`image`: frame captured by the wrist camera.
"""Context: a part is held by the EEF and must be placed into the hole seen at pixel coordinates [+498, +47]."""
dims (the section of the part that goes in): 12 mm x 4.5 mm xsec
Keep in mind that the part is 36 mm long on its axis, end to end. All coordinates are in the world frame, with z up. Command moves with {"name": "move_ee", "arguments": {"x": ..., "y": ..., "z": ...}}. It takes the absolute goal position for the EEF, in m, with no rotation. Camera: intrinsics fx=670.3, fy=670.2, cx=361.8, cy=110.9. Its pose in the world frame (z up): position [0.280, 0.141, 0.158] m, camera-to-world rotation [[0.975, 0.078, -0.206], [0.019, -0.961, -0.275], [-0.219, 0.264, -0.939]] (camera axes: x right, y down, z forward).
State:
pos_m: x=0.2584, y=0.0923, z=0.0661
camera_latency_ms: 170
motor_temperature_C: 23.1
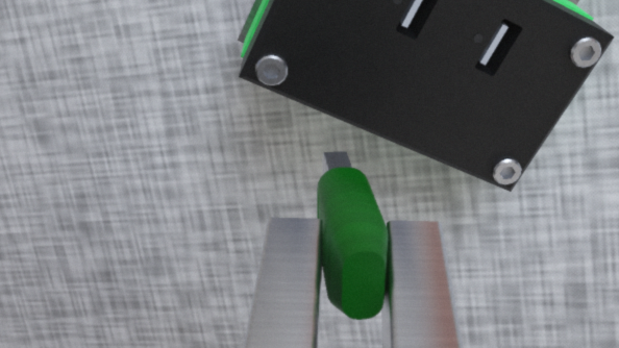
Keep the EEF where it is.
{"name": "move_ee", "arguments": {"x": 0.2584, "y": 0.0923, "z": 0.0661}}
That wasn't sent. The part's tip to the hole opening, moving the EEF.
{"name": "move_ee", "arguments": {"x": 0.2861, "y": 0.1132, "z": 0.0321}}
